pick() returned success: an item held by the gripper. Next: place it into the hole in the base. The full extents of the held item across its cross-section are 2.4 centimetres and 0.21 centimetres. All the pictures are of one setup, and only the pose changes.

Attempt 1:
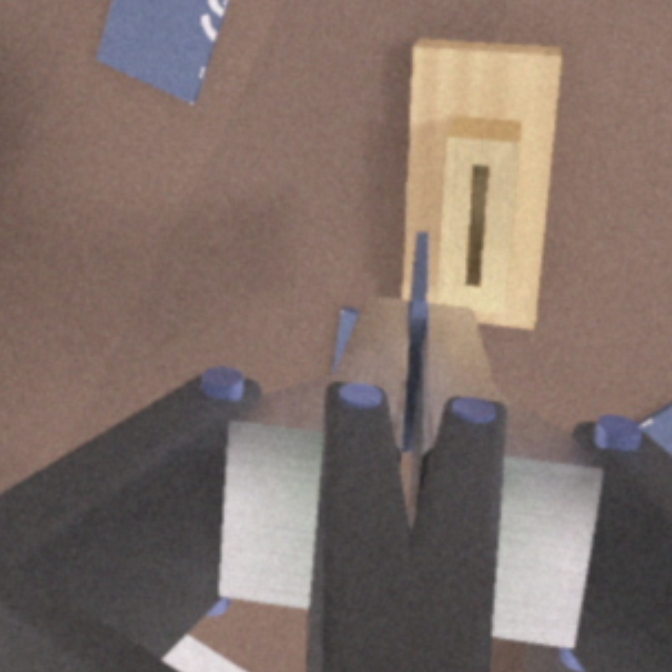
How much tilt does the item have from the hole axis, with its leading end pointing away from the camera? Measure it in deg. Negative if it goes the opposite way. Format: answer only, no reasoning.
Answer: 8
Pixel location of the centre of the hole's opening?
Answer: (476, 227)

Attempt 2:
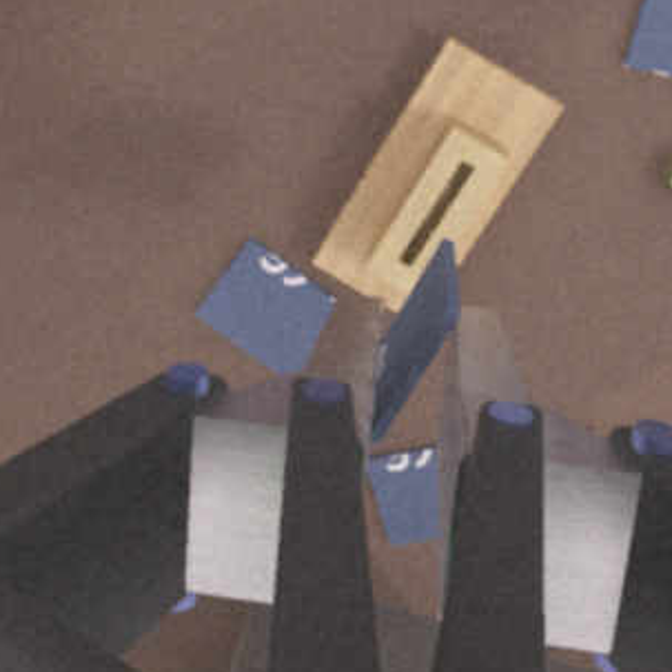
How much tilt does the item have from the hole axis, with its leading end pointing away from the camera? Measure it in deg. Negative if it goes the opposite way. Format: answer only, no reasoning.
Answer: 0
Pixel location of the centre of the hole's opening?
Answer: (435, 215)

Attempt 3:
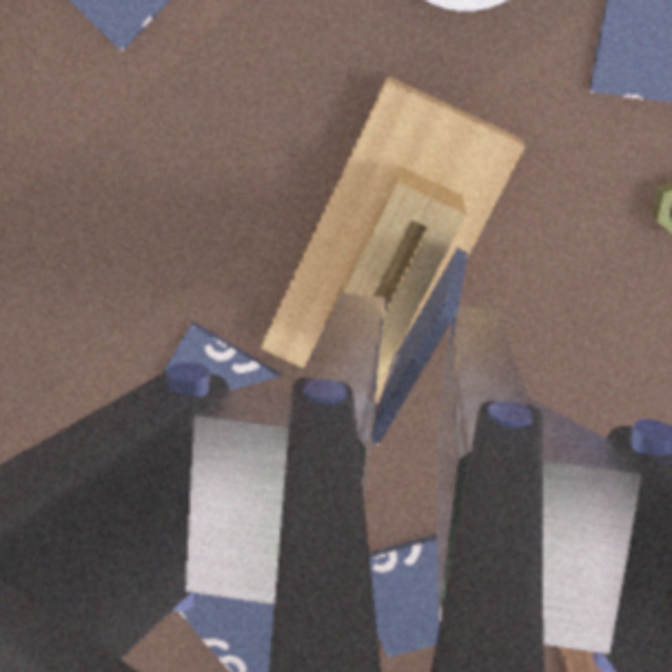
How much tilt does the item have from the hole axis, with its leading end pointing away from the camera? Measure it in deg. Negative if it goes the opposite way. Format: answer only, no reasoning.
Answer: 2
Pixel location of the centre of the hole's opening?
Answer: (388, 285)

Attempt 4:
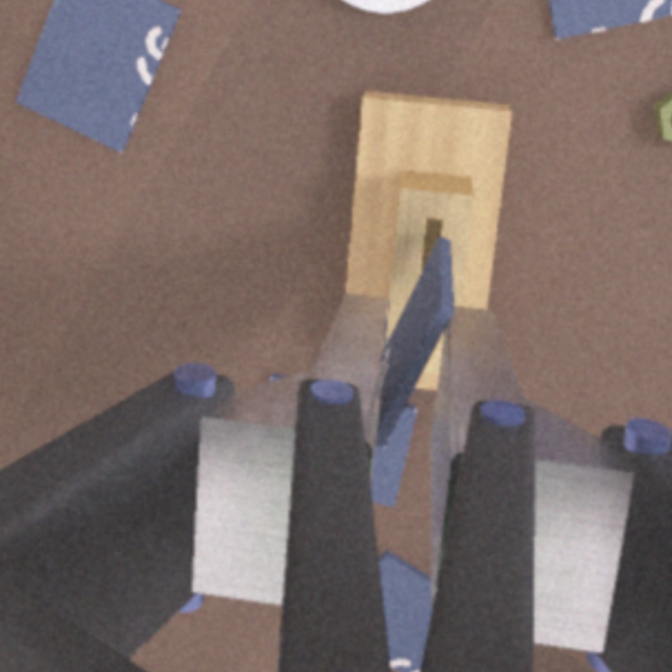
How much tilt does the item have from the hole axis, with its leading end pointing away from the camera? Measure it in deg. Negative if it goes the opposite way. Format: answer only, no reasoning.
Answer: 0
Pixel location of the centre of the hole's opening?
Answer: (427, 284)

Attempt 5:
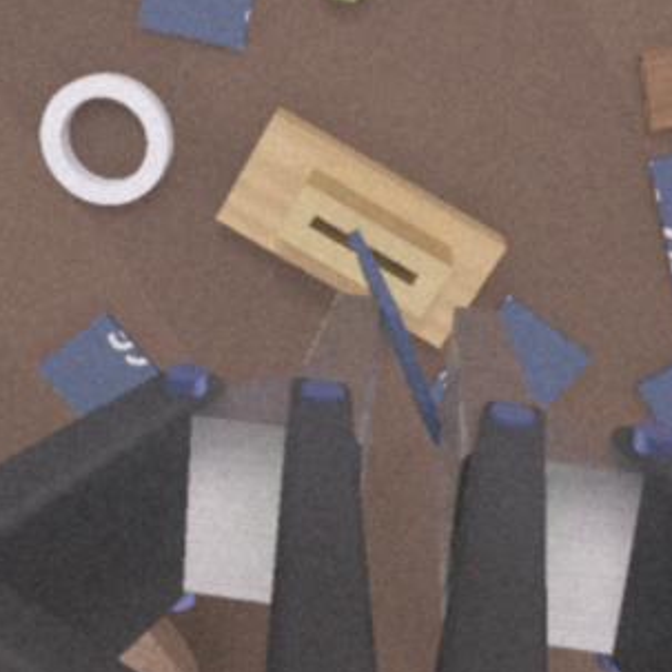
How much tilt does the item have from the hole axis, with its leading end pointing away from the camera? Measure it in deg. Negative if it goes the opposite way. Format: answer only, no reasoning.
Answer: 0
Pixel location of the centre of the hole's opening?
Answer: (363, 251)

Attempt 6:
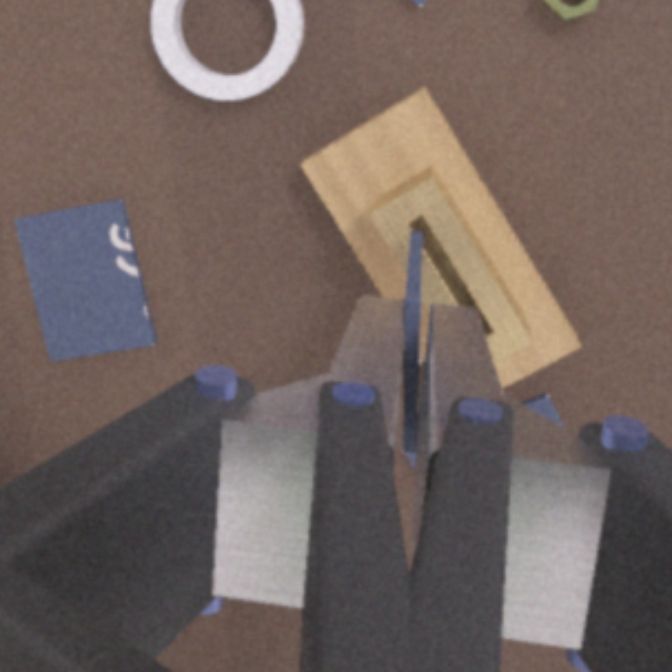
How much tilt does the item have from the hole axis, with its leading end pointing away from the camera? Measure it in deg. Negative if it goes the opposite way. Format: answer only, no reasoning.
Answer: -4
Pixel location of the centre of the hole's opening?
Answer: (451, 278)
